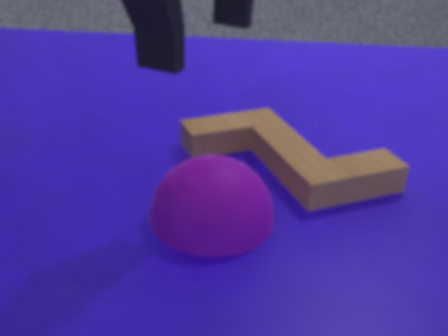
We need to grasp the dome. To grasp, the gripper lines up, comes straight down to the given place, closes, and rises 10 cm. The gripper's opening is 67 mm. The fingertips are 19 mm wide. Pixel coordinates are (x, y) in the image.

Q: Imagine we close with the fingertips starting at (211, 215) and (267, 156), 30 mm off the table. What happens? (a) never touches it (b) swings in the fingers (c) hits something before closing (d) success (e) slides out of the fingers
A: e
